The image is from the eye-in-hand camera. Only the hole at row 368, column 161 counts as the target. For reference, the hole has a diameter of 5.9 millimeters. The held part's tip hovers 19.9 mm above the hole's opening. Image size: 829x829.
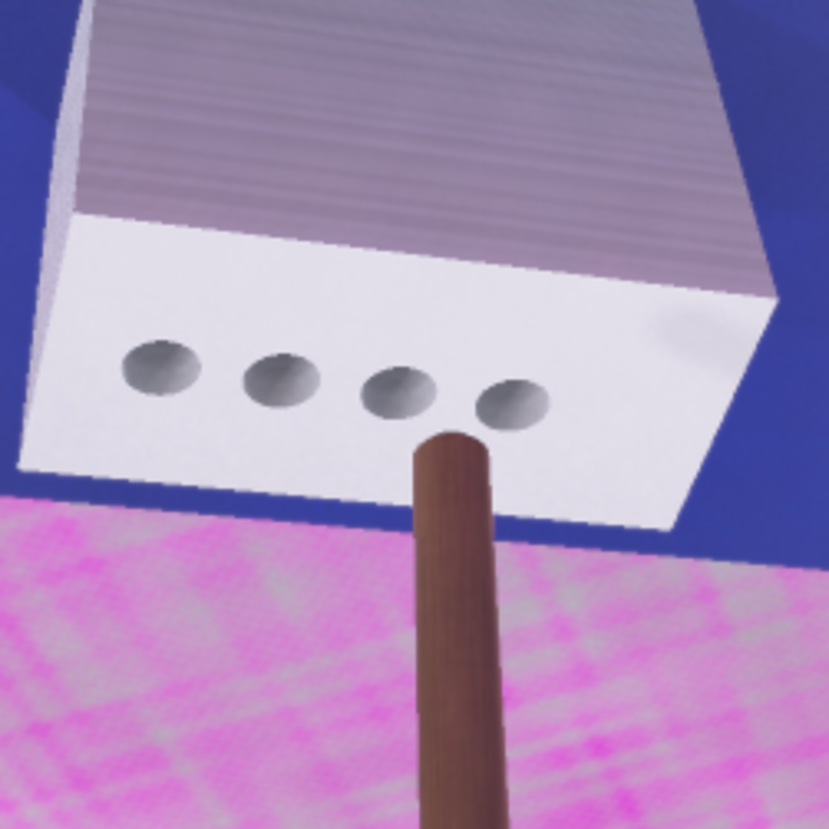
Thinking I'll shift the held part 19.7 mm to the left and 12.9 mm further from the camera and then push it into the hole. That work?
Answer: Not yet. Tilt the held part's rear end 3° to the right and 2° nearer to the camera, pivoting on its tip. Then make that move, and guide it straight in.
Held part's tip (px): (450, 446)
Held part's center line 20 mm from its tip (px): (461, 734)
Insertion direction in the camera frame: [-0.11, -0.56, 0.82]
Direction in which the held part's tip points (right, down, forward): [-0.06, -0.60, 0.80]
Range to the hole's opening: 16.4 cm
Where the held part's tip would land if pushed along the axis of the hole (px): (428, 229)
